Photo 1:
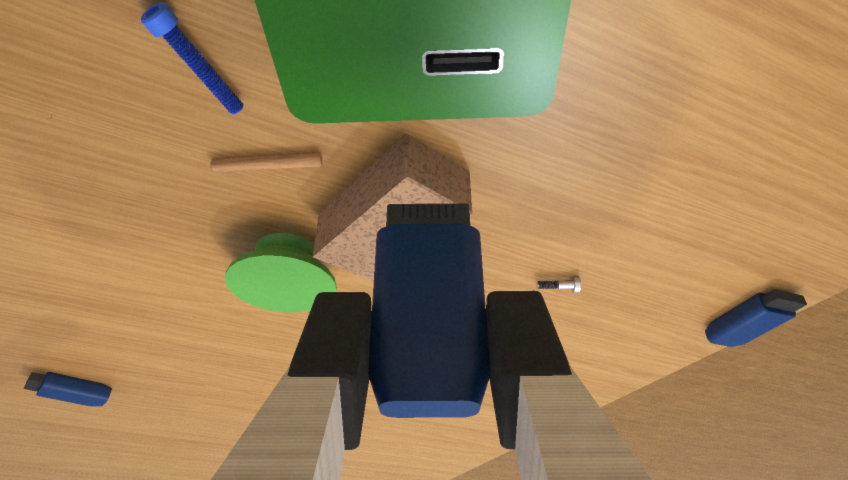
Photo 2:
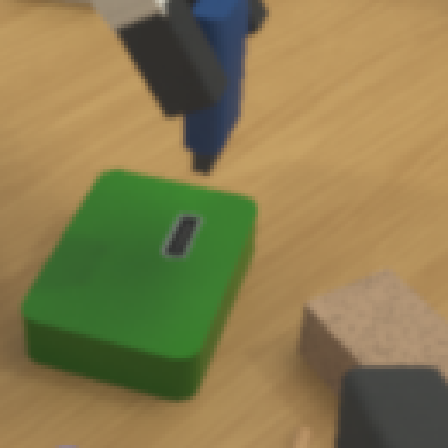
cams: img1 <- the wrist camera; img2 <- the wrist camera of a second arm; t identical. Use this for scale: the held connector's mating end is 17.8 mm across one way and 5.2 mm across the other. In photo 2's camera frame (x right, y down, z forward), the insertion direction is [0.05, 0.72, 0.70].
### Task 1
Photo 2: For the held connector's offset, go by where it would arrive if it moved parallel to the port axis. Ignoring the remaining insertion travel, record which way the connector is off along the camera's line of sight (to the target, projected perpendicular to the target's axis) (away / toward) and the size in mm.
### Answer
Toward, 11 mm
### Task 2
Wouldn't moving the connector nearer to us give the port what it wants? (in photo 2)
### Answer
No
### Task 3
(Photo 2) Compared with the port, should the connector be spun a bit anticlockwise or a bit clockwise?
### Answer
anticlockwise
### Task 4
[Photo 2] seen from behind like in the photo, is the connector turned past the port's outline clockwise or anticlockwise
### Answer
clockwise
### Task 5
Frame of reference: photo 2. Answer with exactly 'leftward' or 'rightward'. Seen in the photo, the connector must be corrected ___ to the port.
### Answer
leftward
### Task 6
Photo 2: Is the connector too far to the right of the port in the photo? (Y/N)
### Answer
Y
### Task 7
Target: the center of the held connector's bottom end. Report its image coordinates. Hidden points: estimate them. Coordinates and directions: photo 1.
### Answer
x=428, y=210
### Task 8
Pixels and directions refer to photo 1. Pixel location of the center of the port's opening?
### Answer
x=462, y=62
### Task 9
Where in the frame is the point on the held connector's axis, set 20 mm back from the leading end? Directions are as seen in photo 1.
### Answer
x=428, y=288
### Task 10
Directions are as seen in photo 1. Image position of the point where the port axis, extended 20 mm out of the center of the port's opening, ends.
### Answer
x=466, y=117
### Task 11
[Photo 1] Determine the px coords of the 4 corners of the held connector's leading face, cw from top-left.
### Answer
x=386, y=203, x=469, y=202, x=468, y=217, x=388, y=218
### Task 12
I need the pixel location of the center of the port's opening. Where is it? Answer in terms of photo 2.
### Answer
x=182, y=235
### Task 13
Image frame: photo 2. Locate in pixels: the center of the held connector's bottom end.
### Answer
x=210, y=154
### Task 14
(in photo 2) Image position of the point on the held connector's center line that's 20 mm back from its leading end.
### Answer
x=214, y=89
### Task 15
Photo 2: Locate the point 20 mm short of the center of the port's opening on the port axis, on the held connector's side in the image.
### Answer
x=183, y=182
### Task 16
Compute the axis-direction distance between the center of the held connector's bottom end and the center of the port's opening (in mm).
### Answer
39
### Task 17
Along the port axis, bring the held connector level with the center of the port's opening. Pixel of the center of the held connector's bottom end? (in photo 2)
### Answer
x=204, y=262
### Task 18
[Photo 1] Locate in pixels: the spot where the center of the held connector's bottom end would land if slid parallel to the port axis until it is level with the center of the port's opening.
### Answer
x=427, y=94
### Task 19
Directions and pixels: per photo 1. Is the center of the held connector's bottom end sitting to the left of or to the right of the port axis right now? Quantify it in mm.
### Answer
9 mm left
